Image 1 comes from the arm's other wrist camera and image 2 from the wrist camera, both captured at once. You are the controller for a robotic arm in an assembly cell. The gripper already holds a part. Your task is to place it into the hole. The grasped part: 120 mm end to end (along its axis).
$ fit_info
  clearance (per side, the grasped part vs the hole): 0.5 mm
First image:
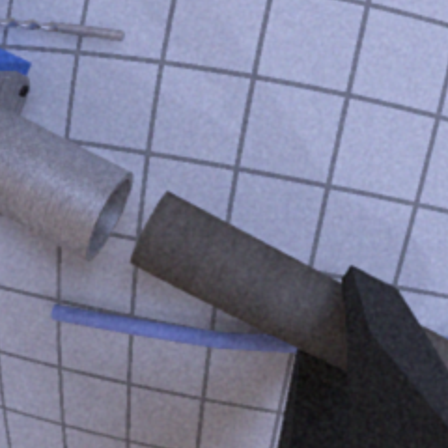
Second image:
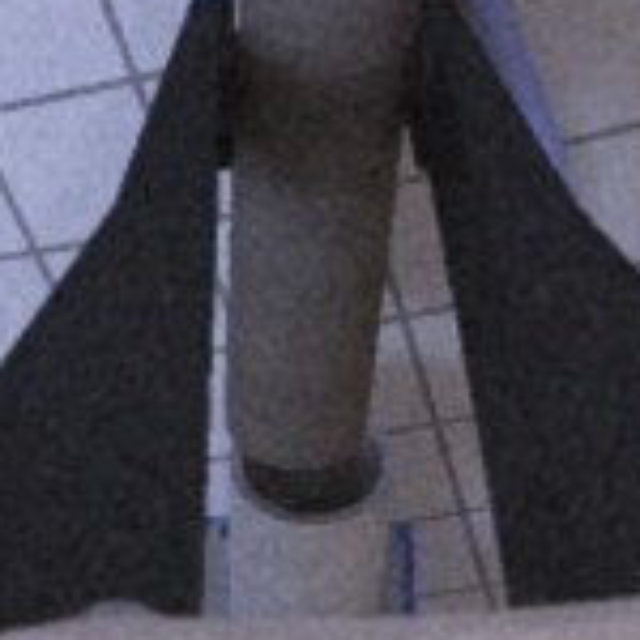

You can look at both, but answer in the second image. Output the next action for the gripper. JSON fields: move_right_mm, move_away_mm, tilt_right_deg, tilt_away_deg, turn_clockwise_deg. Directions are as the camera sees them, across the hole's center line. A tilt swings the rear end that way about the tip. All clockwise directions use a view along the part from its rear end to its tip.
{"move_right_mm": 3.2, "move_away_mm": 1.2, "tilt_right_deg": -2, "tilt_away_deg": -1, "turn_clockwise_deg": 0}
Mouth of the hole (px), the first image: (110, 217)
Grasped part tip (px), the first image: (148, 227)
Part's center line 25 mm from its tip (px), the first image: (223, 266)
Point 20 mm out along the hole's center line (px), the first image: (168, 246)
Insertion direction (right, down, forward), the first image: [-0.88, -0.45, -0.19]
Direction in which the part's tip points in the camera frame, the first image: [-0.86, -0.46, -0.22]
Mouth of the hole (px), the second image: (312, 460)
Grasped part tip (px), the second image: (295, 417)
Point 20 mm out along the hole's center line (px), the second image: (317, 382)
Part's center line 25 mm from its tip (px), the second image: (304, 306)
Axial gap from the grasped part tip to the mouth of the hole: 12 mm
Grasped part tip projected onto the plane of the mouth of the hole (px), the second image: (293, 464)
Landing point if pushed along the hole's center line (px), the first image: (112, 208)
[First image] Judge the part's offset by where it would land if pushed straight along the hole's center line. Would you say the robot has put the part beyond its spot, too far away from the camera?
No
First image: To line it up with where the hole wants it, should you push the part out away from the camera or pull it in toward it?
Push out
